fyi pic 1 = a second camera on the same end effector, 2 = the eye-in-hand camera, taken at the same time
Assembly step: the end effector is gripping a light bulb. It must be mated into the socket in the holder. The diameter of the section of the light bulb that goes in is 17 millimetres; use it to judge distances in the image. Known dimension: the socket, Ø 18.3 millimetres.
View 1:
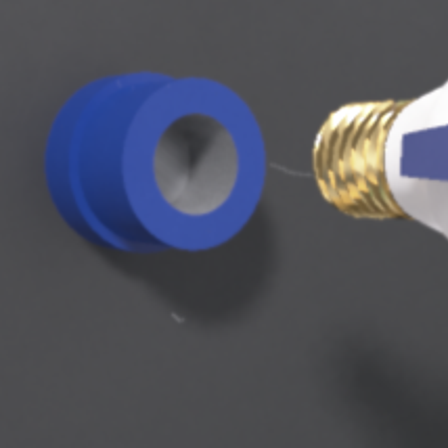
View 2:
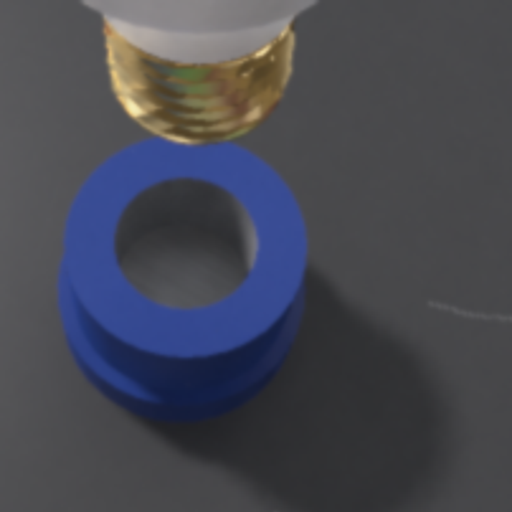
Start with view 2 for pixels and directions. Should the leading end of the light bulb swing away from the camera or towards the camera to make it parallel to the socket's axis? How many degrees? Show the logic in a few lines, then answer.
Leading end at (199, 72)
10 mm back along its center line: (199, 20)
If it were straight, that would be at (204, 20)
The difference has a component of 0.2 px away from the camera
At about 9.39 px/mm, that's 0.2 / 9.39 = 0.0 mm
Its tail end leans asin(0.0 / 10) = 0° that way
Final answer: 0°
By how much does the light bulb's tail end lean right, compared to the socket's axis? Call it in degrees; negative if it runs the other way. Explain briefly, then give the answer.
Leading end at (199, 72)
10 mm back along its center line: (199, 20)
If it were straight, that would be at (204, 20)
The difference has a component of 5.0 px left
At about 11.47 px/mm, that's 5.0 / 11.47 = 0.4 mm
Its tail end leans asin(0.4 / 10) = 2° that way, so its leading end points right
Final answer: -2
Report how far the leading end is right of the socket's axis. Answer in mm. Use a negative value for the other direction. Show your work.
Leading end at (199, 72), socket at (185, 241)
Gap along the axis ≈ 44.1 mm
Pushed straight in, it lands at (185, 233)
Its miss has a component of 1.1 px left
Scale that way ≈ 7.85 px/mm
Offset = 1.1 / 7.85 = 0.1 mm
Final answer: -0.1
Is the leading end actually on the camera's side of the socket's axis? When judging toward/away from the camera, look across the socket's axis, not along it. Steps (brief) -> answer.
View 2: leading end at (199, 72), socket at (185, 241)
View 1: leading end at (355, 160), socket at (196, 163)
Let g be the gap along the axis, d the offset away from view 2's camera, and s the offset to the right in view 2
s ≈ -0.1 mm
In view 2 it looks 16.6 mm out along the axis: 0.35 g + 0.94 d = 16.6
In view 1 it looks 23.5 mm out along the axis: 0.53 g + 0.11 d + 0.84 s = 23.5
Solving: g = 44.3 mm, d = 1.2 mm
Final answer: no
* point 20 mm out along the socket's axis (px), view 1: (260, 165)
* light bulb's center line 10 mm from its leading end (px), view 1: (398, 160)
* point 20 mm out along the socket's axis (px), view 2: (191, 180)
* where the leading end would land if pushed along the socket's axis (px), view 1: (197, 157)
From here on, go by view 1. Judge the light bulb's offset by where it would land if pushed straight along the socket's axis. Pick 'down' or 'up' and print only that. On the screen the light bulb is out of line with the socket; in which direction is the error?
up
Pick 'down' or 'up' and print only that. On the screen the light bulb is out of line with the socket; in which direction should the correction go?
down
